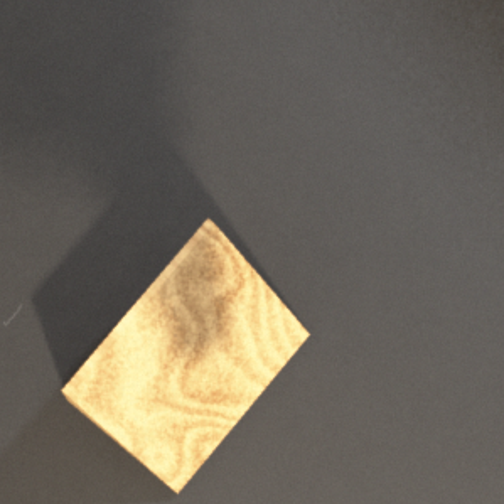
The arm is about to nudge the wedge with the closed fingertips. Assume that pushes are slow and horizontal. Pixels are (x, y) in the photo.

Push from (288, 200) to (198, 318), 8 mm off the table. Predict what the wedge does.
It slides along with almost no turn.
